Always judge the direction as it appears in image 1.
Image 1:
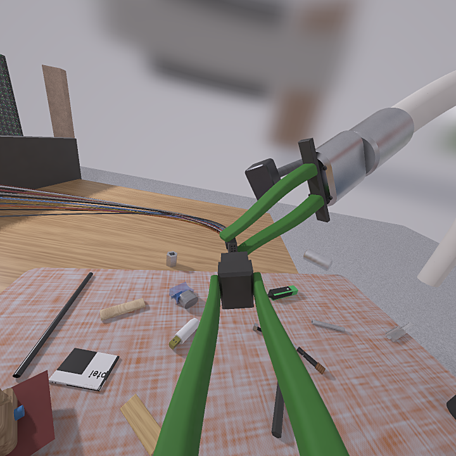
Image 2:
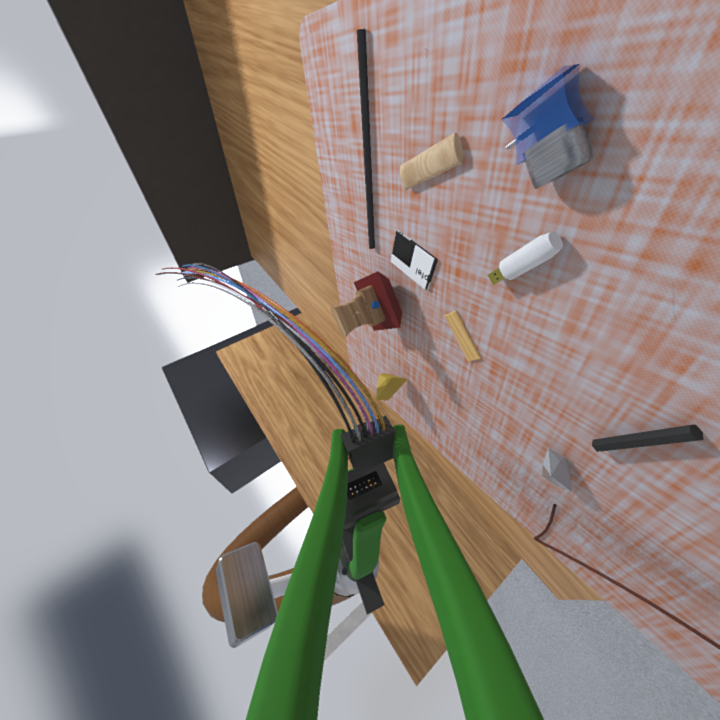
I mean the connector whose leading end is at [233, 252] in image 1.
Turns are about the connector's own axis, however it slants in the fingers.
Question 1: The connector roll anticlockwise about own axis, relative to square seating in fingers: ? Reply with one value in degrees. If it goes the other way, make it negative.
-20
